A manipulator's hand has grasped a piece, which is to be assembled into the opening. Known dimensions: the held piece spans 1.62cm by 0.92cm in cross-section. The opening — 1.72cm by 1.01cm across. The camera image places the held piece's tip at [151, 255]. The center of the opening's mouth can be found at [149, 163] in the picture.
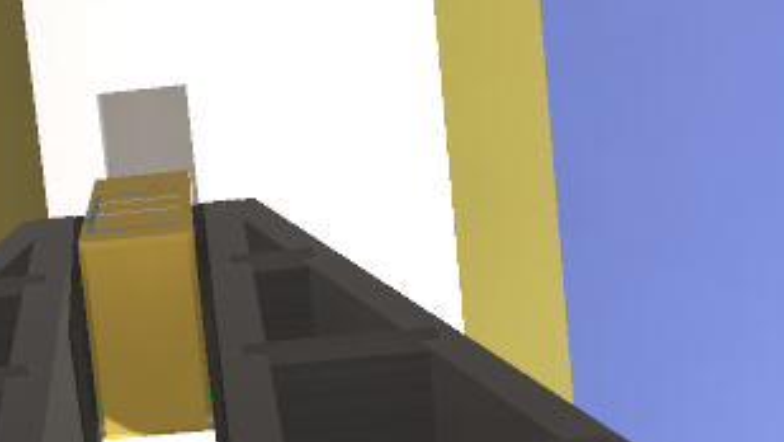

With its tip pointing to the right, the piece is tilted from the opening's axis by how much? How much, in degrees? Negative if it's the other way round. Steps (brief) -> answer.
Tip at [151, 255]
30 mm back along its center line: [146, 329]
If it were straight, that would be at [149, 344]
The difference has a component of 2.9 px to the left
At about 12.31 px/mm, that's 2.9 / 12.31 = 0.2 mm
Its back end leans asin(0.2 / 30) = 0° that way
So: 0
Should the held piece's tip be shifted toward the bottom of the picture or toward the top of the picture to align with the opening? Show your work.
Tip at [151, 255], opening at [149, 163]
Gap along the axis ≈ 28.3 mm
Pushed straight in, it lands at [152, 194]
Its miss has a component of 31.2 px toward the bottom of the picture
Scale that way ≈ 8.66 px/mm
Offset = 31.2 / 8.66 = 3.6 mm
So: up
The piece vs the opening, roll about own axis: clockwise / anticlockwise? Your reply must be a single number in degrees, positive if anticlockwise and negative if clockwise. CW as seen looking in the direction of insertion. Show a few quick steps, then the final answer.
Across its tip, its midline runs from [110, 259] to [193, 251]
Matched to the opening, that would run from [110, 259] to [193, 251]
So it's rolled about 0°
So: 0
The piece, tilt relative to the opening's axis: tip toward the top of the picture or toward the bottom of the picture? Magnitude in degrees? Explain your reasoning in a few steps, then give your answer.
Tip at [151, 255]
30 mm back along its center line: [146, 329]
If it were straight, that would be at [149, 344]
The difference has a component of 14.8 px toward the top of the picture
At about 11.9 px/mm, that's 14.8 / 11.9 = 1.2 mm
Its back end leans asin(1.2 / 30) = 2° that way, so its tip points toward the bottom of the picture
So: 2 degrees down
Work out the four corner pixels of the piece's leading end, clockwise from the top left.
[101, 183], [184, 174], [201, 327], [118, 335]
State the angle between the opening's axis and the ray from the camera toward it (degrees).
11
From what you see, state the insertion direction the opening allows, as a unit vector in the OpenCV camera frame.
[0.09, -0.14, 0.99]
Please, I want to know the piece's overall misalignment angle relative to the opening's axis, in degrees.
2
